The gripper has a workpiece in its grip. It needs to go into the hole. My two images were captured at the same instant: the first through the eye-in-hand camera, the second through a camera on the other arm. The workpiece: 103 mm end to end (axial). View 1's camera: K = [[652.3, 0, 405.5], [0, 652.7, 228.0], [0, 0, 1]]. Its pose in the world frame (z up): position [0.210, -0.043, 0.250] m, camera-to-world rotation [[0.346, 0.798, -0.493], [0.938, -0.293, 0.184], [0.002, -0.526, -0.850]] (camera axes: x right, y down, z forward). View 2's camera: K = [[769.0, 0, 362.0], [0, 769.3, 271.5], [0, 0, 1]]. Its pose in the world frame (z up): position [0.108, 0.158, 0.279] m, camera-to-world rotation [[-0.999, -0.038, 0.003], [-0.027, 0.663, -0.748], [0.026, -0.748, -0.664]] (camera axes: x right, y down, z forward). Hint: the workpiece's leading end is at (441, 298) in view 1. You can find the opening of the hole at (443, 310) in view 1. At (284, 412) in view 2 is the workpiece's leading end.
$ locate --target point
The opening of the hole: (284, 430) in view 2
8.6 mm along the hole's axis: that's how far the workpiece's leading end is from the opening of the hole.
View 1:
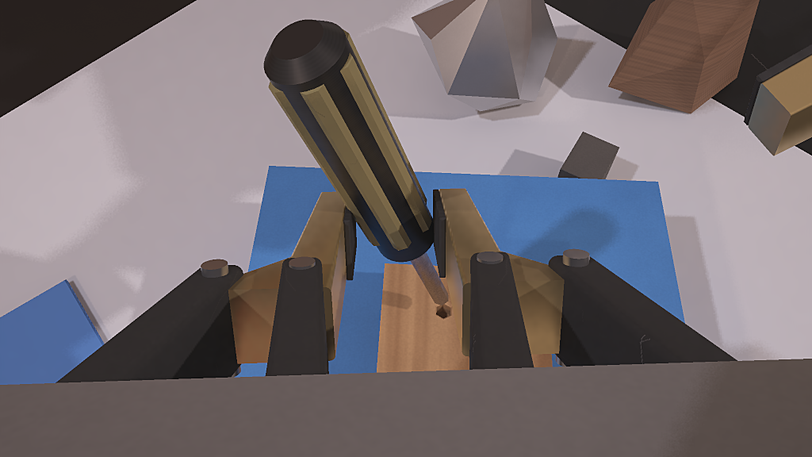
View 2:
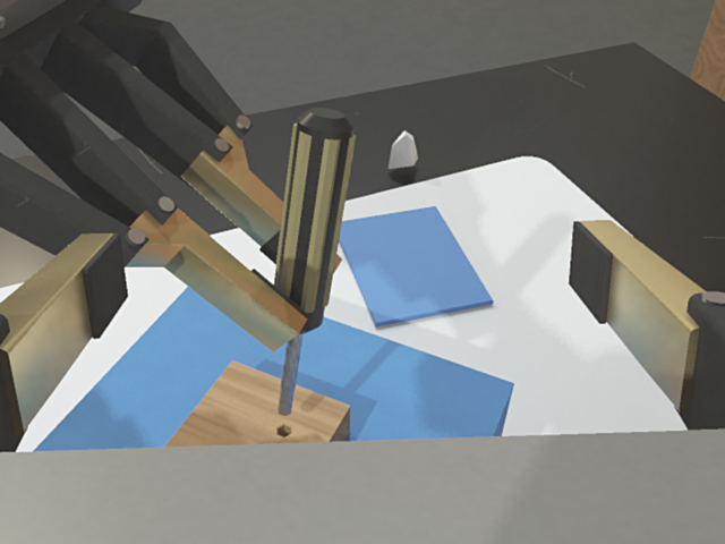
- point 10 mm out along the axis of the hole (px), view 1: (445, 296)
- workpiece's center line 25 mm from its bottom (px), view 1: (418, 257)
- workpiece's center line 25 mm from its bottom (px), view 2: (293, 349)
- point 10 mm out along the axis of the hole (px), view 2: (283, 412)
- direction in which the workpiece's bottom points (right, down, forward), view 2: [-0.16, 0.88, 0.44]
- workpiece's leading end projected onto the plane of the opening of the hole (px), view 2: (285, 428)
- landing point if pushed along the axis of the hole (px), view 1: (440, 310)
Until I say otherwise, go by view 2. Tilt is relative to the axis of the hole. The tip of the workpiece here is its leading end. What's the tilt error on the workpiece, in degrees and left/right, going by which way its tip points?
10° left
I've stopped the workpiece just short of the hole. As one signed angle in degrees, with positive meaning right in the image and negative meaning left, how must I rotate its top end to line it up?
-10°
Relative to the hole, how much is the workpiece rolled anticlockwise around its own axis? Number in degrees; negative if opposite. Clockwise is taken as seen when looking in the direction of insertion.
5
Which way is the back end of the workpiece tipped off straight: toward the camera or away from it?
The back end is tipped away from the camera.
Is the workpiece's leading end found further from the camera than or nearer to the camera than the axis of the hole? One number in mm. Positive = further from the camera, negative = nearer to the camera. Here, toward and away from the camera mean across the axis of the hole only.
0.9
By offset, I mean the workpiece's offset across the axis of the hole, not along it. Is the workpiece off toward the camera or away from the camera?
away from the camera
